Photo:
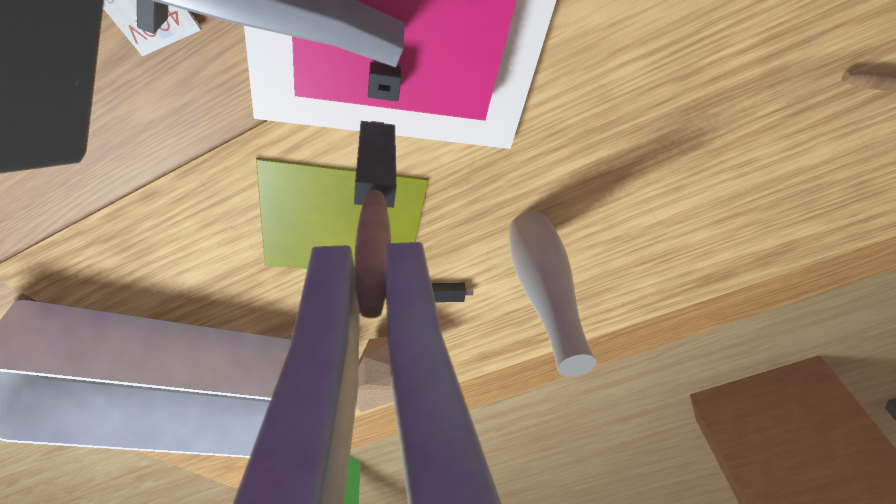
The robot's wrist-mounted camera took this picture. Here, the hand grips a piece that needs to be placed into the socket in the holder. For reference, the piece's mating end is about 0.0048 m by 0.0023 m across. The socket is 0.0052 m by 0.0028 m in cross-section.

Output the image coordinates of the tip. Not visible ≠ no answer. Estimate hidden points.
(377, 124)

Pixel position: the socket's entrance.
(384, 87)

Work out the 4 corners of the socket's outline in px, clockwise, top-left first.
(378, 83), (390, 85), (390, 91), (378, 90)

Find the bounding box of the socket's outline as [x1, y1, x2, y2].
[378, 83, 390, 91]

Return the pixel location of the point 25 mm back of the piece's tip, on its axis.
(376, 159)

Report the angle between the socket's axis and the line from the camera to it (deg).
24

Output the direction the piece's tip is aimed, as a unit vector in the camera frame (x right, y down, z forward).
[-0.10, -0.68, 0.73]

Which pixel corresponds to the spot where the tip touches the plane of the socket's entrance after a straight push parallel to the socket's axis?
(378, 85)

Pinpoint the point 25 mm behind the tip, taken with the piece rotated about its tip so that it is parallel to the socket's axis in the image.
(376, 159)

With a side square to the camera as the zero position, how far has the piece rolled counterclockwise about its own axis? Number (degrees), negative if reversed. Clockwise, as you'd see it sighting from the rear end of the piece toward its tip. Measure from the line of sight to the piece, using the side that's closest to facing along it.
-3

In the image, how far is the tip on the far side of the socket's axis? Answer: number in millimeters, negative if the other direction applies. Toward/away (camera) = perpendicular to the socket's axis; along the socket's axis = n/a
-0.9

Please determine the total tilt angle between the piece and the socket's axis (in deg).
0
